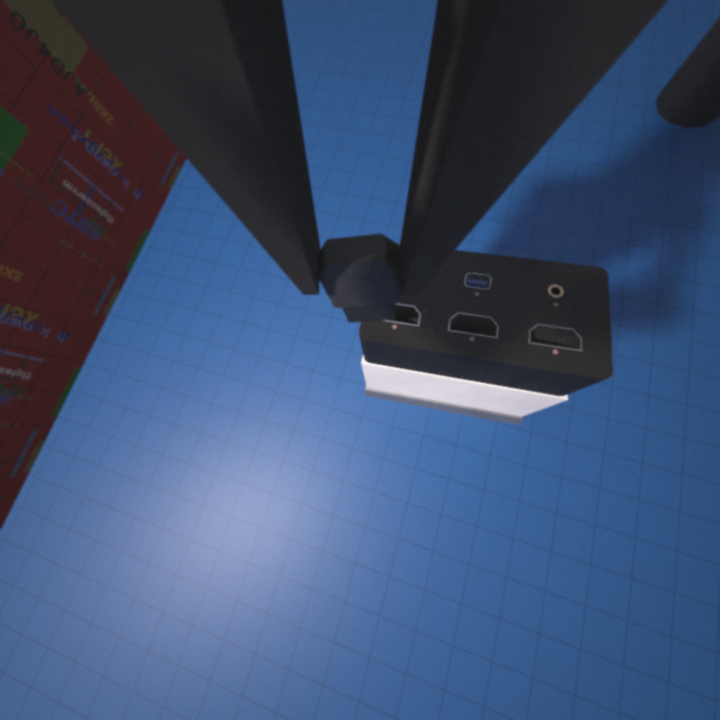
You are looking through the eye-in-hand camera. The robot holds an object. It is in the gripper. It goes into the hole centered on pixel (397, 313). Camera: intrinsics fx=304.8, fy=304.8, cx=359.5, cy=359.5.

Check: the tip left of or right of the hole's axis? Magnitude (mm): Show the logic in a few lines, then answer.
Tip at (371, 312), hole at (397, 313)
Gap along the axis ≈ 10.4 mm
Pushed straight in, it lands at (372, 323)
Its miss has a component of 24.7 px left
Scale that way ≈ 2.19 px/mm
Offset = 24.7 / 2.19 = 11.3 mm
Answer: left, 11.3 mm
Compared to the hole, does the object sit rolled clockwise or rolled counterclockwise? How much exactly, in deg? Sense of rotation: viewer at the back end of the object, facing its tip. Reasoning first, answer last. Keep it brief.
Across its tip, its midline runs from (348, 313) to (394, 310)
Matched to the hole, that would run from (349, 309) to (394, 315)
So it's rolled about 12° counterclockwise
Answer: counterclockwise, 12 degrees
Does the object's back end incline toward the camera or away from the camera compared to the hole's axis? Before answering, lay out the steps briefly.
Tip at (371, 312)
30 mm back along its center line: (361, 273)
If it were straight, that would be at (367, 269)
The difference has a component of 3.6 px toward the camera
At about 2.56 px/mm, that's 3.6 / 2.56 = 1.4 mm
Its back end leans asin(1.4 / 30) = 3° that way, so its tip points away from the camera
Answer: toward
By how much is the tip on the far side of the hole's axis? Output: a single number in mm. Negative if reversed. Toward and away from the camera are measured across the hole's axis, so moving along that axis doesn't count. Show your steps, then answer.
Tip at (371, 312), hole at (397, 313)
Gap along the axis ≈ 10.4 mm
Pushed straight in, it lands at (372, 323)
Its miss has a component of 9.4 px toward the camera
Scale that way ≈ 1.96 px/mm
Offset = 9.4 / 1.96 = 4.8 mm
Answer: -4.8
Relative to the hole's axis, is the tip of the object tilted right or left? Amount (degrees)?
right, 4 degrees
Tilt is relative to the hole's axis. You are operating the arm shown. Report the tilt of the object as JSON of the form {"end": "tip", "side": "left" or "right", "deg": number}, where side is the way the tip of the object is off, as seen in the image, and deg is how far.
{"end": "tip", "side": "right", "deg": 4}
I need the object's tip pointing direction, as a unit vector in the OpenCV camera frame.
[0.15, 0.28, 0.95]
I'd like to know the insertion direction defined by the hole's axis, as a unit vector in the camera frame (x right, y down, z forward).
[0.08, 0.33, 0.94]
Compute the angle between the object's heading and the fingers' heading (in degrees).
9 degrees
